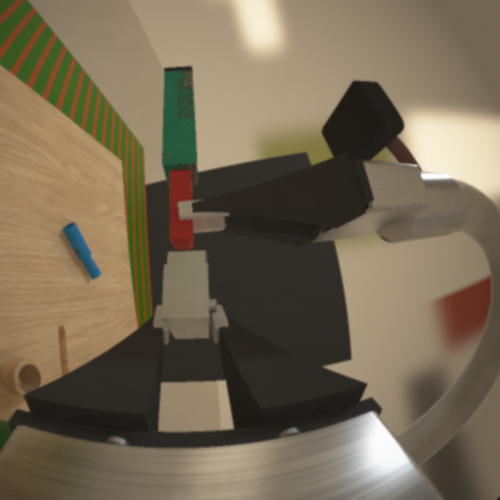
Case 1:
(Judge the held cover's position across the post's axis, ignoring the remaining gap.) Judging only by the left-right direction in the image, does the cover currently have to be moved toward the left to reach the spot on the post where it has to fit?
Yes
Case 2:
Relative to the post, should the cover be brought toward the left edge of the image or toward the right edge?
It should be brought toward the left edge.
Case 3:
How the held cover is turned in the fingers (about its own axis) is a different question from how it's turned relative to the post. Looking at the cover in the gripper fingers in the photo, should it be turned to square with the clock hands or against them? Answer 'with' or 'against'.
with
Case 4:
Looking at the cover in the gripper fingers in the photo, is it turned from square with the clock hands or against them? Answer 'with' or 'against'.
against
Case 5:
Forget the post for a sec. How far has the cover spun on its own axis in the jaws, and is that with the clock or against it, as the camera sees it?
6 degrees against the clock
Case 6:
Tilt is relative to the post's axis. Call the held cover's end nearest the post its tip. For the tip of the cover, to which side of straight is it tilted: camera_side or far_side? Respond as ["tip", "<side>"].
["tip", "far_side"]
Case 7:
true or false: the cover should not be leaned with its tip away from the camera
true
